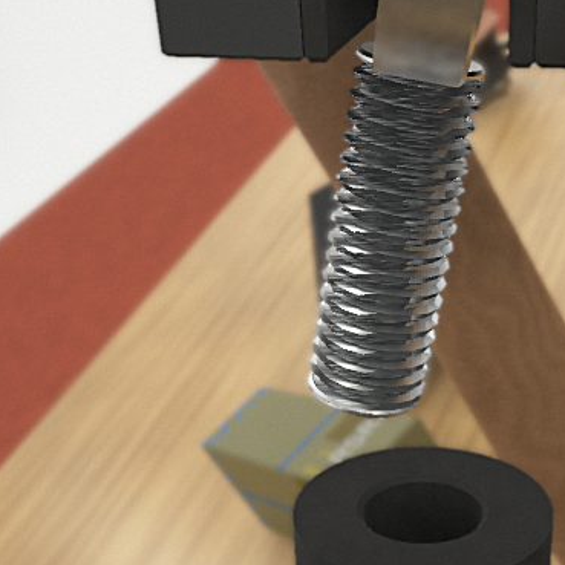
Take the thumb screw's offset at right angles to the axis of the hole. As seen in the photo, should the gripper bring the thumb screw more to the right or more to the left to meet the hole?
It should bring it more to the right.
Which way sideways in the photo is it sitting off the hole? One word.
left
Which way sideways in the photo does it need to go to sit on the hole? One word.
right
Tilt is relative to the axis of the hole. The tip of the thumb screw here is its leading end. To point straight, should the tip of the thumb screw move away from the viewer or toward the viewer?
toward
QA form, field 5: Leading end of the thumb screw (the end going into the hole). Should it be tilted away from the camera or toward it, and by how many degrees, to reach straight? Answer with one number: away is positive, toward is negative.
-3°
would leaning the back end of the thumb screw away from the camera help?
yes
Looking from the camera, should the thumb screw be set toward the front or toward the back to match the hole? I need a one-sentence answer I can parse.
It should be set toward the front.
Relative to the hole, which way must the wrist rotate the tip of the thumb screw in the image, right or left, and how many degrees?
Right, 10 degrees
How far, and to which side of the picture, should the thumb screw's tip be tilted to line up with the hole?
10° to the right
